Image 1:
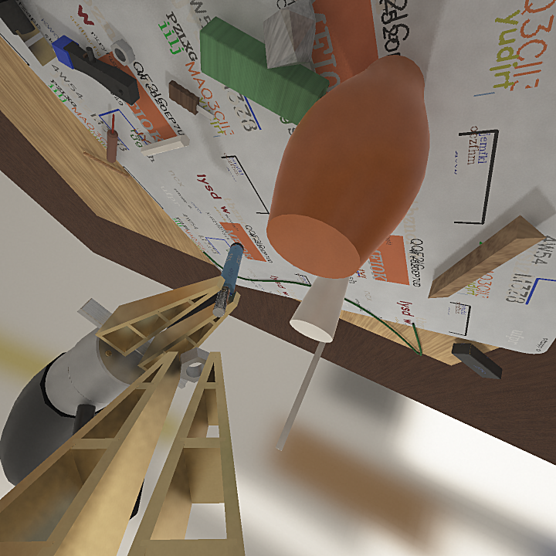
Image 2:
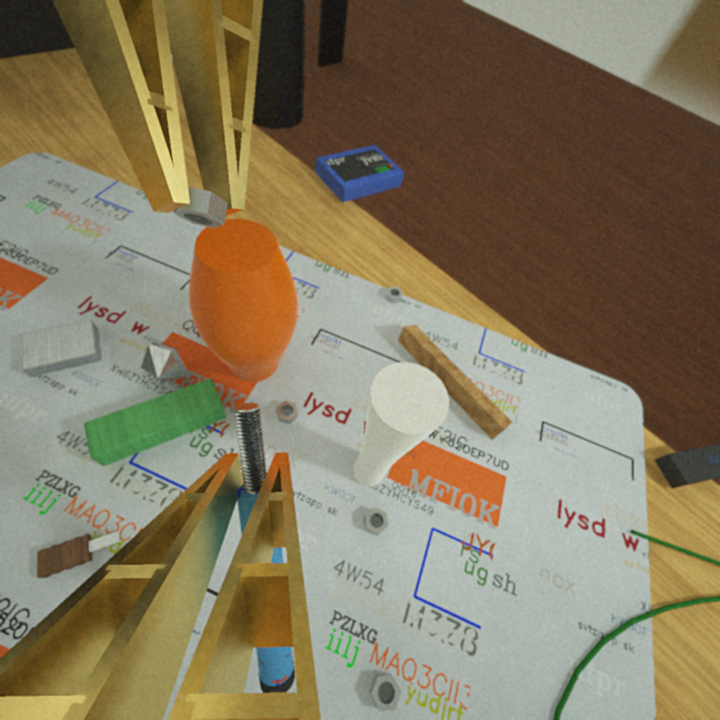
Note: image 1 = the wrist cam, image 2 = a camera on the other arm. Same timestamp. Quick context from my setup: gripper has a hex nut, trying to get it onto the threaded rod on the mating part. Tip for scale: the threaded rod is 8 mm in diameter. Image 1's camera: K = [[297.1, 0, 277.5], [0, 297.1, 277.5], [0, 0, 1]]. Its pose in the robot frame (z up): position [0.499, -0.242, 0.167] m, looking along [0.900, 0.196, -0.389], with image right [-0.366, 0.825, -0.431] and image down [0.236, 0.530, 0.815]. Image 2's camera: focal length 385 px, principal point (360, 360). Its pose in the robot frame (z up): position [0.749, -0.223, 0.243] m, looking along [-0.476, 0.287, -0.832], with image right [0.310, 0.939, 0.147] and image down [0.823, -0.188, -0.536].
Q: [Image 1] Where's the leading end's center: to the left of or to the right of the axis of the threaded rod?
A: Left
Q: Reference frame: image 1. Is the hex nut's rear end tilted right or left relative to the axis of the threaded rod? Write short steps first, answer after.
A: Leading end at (194, 359)
10 mm back along its center line: (196, 375)
If it were straight, that would be at (189, 376)
The difference has a component of 7.2 px right
At about 2.39 px/mm, that's 7.2 / 2.39 = 3.0 mm
Its rear end leans asin(3.0 / 10) = 17° that way, so its leading end points left
Answer: Right
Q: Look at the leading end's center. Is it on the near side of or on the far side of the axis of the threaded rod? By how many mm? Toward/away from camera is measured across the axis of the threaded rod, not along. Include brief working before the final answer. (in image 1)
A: Image 1: leading end at (194, 359), threaded rod at (218, 312)
Image 2: leading end at (198, 219), threaded rod at (247, 406)
Let g be the gap along the axis, d the offset away from image 1's camera, and s the offset to the right in image 1
s ≈ -4.7 mm
In image 1 it looks 23.2 mm out along the axis: 0.57 g + 0.82 d + 0.02 s = 23.2
In image 2 it looks 58.2 mm out along the axis: 0.95 g - 0.31 d + 0.09 s = 58.2
Solving: g = 57.9 mm, d = -11.8 mm
Answer: Near side, 11.8 mm
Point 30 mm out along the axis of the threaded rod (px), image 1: (209, 342)
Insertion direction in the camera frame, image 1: [-0.02, -0.46, 0.89]
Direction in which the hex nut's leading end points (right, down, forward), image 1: [-0.33, -0.44, 0.83]
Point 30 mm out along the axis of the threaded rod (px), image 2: (236, 312)
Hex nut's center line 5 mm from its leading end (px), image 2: (201, 203)
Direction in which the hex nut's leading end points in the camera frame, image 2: [-0.17, 0.99, -0.01]
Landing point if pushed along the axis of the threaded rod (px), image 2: (222, 399)
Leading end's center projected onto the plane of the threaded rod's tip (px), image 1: (216, 295)
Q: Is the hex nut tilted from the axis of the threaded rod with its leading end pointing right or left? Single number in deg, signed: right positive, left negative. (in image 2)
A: -16
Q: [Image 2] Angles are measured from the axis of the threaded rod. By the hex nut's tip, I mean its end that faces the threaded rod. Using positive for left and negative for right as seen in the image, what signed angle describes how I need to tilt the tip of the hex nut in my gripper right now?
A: -16°
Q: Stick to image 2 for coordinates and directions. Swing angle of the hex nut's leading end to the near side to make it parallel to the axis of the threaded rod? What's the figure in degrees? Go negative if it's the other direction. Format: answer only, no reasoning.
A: -10
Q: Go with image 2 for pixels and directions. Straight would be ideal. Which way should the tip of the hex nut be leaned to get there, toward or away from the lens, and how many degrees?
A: Away from the lens, 10°
